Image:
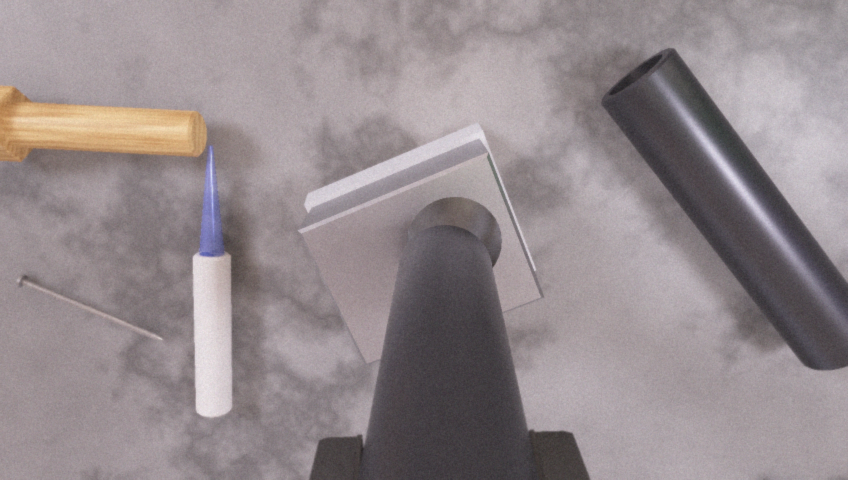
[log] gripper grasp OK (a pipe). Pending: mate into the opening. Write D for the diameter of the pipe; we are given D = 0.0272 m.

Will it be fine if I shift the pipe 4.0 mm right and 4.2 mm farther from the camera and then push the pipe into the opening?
Not yet. That move goes the wrong way. Swing the pipe's back end 2° right, pivoting on its leading end. Move the pipe 4.0 mm right and 4.2 mm closer to the camera. Then push it straight in.

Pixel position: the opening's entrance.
[454, 243]

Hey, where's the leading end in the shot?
[445, 269]

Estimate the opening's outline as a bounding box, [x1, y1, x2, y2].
[406, 196, 501, 287]

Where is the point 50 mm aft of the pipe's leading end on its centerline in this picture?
[446, 354]

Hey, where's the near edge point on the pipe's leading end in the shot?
[437, 225]

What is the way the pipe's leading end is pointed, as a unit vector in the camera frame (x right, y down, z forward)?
[0.03, -0.32, 0.95]

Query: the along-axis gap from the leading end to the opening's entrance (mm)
9.9 mm

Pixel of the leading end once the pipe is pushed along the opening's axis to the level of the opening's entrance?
[443, 258]

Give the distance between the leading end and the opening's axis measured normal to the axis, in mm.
5.8 mm
